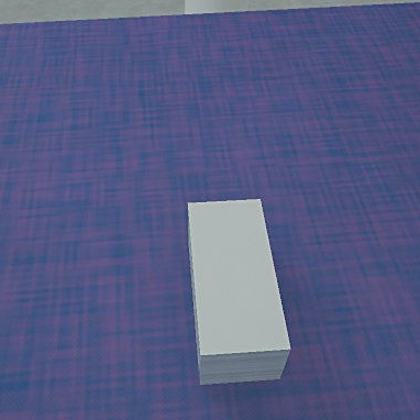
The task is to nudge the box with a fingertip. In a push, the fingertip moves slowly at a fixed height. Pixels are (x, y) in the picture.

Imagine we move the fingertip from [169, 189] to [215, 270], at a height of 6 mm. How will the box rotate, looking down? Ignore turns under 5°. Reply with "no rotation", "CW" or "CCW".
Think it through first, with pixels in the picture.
In the picture, it goes mostly down.
The center of mass is at [231, 287]. Projected to the push's height, it's at [230, 296].
The push's line passes through the center of mass.
Pushing down, through the center of mass, slides it with almost no turn.
Answer: no rotation
